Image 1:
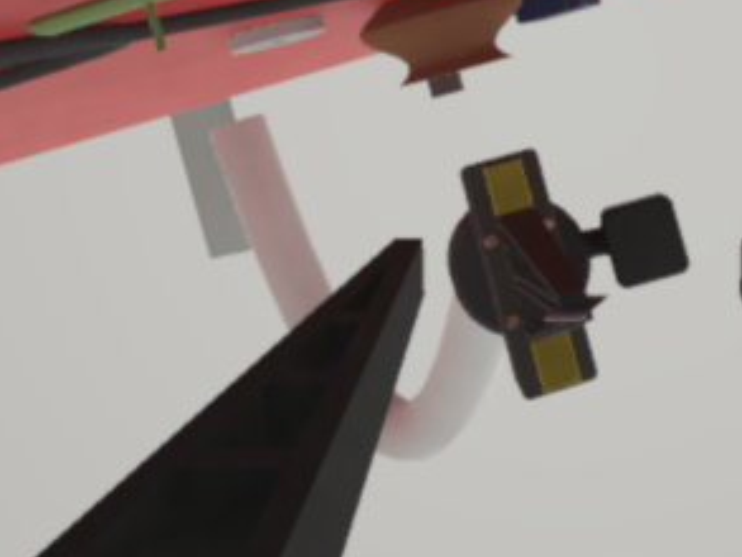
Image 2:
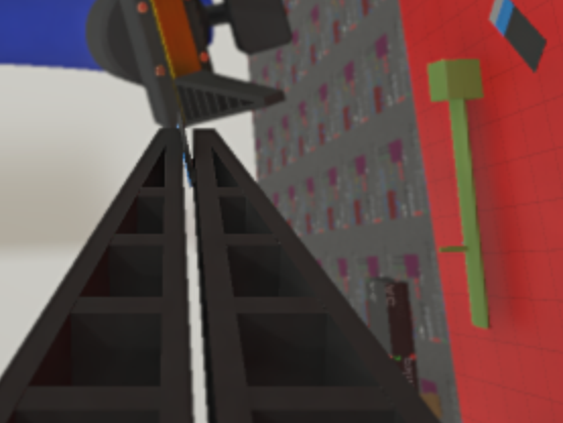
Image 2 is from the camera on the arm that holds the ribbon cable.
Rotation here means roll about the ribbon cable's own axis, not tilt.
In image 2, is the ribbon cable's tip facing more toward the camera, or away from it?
Away
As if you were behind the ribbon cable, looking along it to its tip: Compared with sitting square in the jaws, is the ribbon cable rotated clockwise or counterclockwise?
Counterclockwise
